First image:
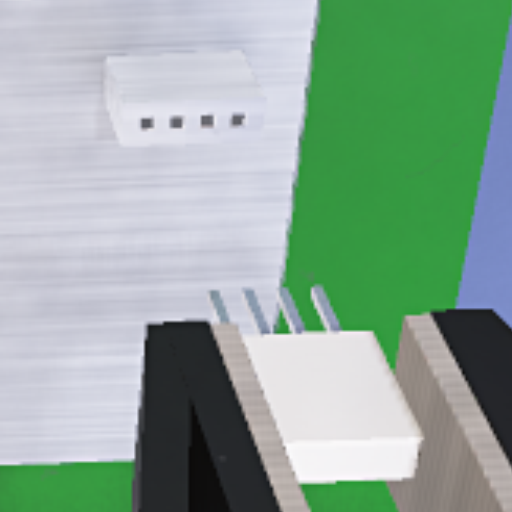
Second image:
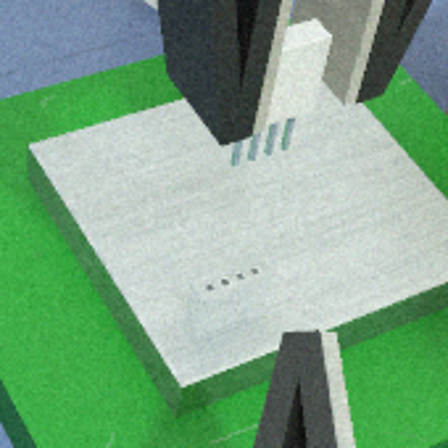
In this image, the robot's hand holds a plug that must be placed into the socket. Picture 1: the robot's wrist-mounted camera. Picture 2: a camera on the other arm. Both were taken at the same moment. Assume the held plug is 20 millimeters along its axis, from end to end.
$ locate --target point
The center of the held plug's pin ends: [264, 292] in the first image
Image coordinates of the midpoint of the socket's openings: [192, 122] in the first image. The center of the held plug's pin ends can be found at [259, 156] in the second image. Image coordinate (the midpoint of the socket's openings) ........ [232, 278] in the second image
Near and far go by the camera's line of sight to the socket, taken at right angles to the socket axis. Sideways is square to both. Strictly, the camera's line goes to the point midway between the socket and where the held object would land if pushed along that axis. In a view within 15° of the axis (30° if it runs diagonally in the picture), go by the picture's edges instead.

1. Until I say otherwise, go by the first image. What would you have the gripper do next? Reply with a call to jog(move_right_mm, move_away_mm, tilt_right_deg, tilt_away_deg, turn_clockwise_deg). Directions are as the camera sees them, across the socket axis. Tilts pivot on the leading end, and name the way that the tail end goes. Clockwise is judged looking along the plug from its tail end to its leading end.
jog(0.0, 0.0, 0, 0, 0)
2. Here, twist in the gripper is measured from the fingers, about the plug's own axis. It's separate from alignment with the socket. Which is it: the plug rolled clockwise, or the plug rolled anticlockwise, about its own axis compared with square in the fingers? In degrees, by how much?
0°
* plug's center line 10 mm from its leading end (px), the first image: [298, 373]
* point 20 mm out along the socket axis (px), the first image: [248, 253]
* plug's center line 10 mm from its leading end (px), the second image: [271, 99]
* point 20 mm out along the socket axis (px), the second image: [253, 183]
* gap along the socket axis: 25.2 mm
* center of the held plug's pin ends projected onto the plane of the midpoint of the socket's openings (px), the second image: [232, 278]
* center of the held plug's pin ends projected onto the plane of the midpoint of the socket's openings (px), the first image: [192, 122]
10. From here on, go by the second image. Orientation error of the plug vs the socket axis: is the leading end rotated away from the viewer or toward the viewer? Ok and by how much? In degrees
0°
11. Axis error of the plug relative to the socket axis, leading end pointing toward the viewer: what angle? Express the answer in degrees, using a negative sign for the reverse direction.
0
